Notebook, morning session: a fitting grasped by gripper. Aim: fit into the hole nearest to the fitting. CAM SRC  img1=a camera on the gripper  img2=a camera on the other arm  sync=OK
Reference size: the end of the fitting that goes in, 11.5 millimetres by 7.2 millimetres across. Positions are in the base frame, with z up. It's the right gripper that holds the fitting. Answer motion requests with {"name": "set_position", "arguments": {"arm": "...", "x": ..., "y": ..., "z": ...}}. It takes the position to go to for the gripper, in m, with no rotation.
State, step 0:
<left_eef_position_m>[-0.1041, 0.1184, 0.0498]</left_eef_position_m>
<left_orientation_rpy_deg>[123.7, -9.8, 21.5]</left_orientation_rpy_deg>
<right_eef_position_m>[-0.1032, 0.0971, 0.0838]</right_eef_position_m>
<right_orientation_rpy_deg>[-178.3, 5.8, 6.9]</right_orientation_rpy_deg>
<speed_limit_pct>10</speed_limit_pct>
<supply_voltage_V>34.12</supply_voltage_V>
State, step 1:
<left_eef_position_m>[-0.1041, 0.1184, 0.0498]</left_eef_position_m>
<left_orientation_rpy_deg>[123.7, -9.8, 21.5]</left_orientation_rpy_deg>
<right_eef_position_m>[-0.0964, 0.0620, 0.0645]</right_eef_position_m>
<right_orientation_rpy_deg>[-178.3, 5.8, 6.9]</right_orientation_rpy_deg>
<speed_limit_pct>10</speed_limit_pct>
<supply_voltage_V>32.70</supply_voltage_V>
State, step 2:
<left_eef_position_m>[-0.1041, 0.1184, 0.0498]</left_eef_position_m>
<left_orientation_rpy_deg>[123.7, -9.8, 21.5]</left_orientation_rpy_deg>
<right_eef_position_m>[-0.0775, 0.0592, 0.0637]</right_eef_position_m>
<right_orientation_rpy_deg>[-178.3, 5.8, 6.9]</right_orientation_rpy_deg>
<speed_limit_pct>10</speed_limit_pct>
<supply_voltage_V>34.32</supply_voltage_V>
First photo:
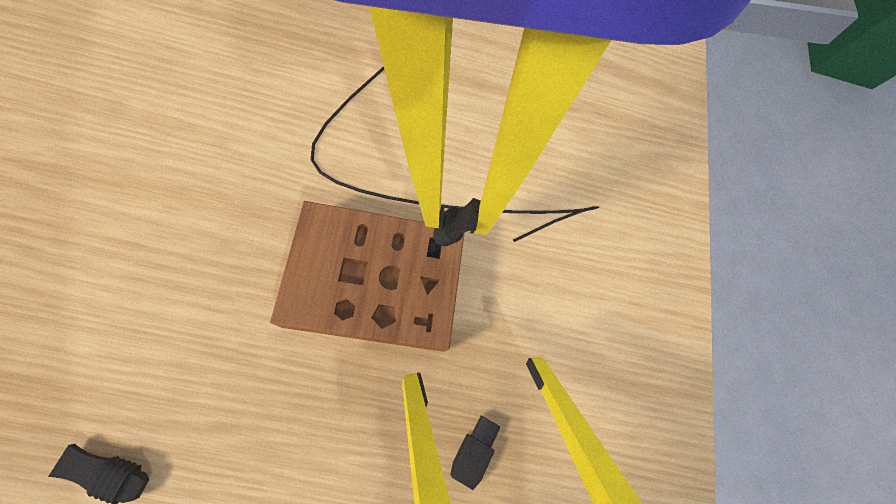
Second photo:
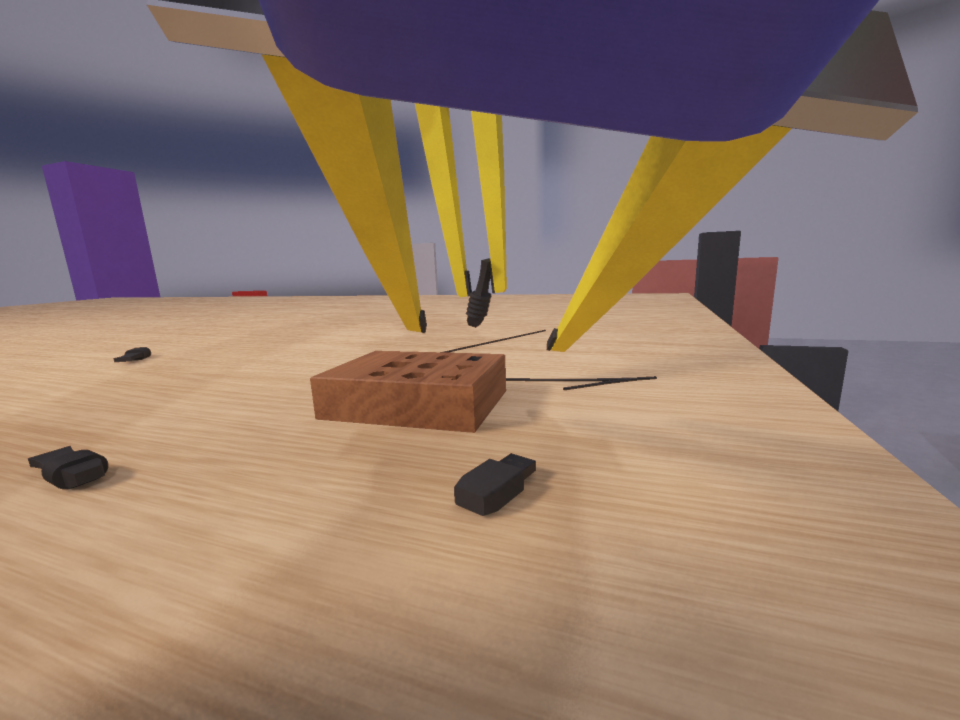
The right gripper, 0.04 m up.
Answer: {"name": "set_position", "arguments": {"arm": "right", "x": -0.0775, "y": 0.0592, "z": 0.1037}}
